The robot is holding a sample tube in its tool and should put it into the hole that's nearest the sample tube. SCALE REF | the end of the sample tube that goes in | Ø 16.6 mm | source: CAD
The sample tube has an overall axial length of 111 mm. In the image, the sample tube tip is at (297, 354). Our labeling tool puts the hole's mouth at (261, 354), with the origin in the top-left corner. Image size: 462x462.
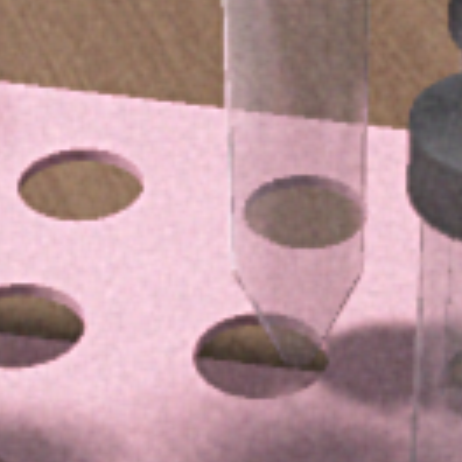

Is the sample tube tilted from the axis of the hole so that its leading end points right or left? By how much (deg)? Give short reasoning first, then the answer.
Leading end at (297, 354)
50 mm back along its center line: (297, 19)
If it were straight, that would be at (297, 17)
The difference has a component of 0.3 px left
At about 8.85 px/mm, that's 0.3 / 8.85 = 0.0 mm
Its top leans asin(0.0 / 50) = 0° that way
Answer: 0°

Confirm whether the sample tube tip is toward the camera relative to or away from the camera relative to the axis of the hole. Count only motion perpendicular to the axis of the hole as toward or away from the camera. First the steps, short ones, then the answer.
Leading end at (297, 354), hole at (261, 354)
Gap along the axis ≈ 1.0 mm
Pushed straight in, it lands at (297, 360)
Its miss has a component of 6.0 px toward the camera
Scale that way ≈ 4.97 px/mm
Offset = 6.0 / 4.97 = 1.2 mm
Answer: toward

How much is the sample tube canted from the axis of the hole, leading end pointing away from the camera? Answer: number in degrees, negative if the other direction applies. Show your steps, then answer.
If it were straight, the sample tube would be seen about 50° from end-on
It's seen about 50° from end-on
Its top leans 50 - 50 = 0°
Answer: 0
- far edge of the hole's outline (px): (261, 312)
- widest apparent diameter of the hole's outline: 136 px
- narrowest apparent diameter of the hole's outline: 86 px
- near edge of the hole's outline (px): (261, 399)
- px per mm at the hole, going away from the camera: 5.0
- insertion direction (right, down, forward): [-0.08, 0.75, 0.66]
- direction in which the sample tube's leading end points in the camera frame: [-0.08, 0.74, 0.67]
